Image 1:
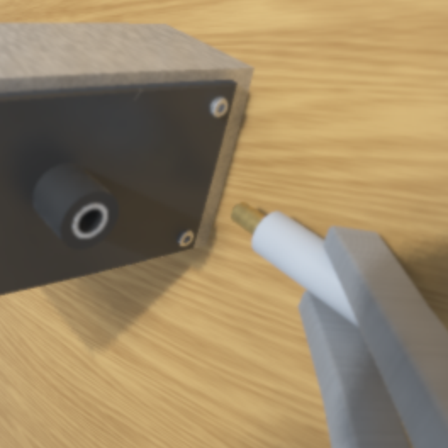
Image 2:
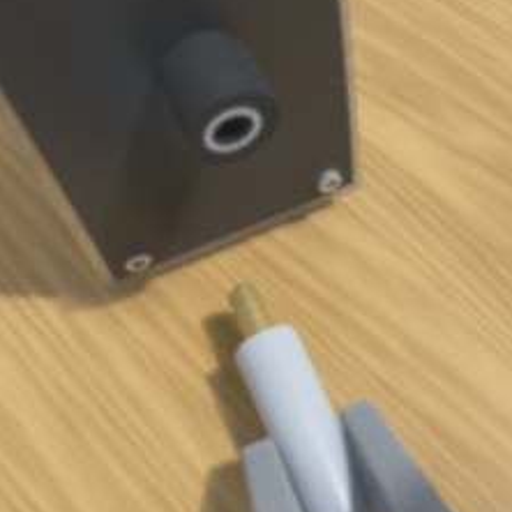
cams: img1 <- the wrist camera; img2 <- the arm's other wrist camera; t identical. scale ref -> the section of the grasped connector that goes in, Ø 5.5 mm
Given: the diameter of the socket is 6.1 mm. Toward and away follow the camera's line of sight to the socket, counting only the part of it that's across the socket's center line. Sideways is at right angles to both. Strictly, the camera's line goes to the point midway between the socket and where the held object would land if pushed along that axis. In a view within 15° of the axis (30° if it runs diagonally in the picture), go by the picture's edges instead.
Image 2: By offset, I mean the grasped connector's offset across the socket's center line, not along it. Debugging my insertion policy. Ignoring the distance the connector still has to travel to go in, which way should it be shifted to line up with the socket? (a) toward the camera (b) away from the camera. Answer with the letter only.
a

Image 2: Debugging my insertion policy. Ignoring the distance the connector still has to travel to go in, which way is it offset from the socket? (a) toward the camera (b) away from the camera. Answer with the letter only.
b

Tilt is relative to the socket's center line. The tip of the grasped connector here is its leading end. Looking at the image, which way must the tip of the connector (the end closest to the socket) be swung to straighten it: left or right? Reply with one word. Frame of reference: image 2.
right
